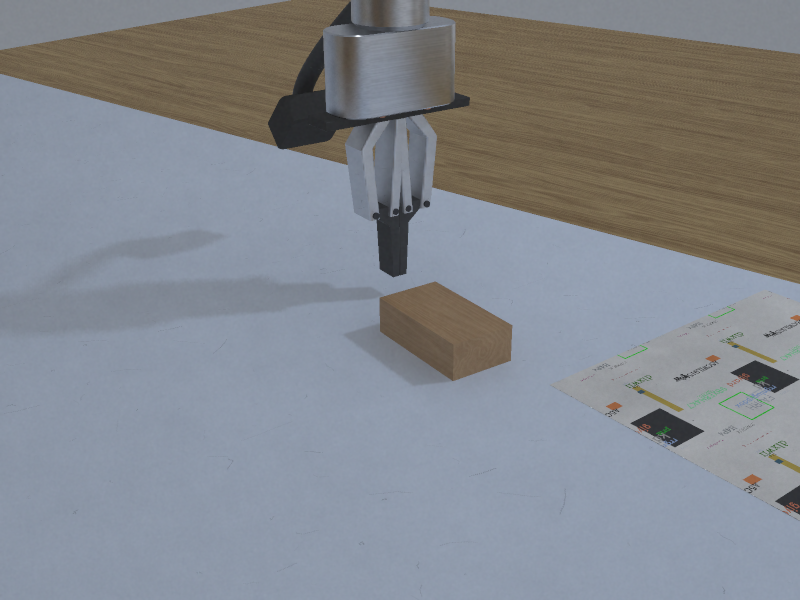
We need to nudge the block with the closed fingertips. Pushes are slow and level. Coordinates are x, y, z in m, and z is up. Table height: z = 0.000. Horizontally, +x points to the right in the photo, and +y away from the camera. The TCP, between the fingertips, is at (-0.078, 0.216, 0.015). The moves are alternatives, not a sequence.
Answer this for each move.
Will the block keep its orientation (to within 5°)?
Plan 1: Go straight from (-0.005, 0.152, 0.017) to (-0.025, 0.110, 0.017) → No.
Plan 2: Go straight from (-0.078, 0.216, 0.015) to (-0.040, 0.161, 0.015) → No.
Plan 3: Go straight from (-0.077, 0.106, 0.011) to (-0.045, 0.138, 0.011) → Yes.
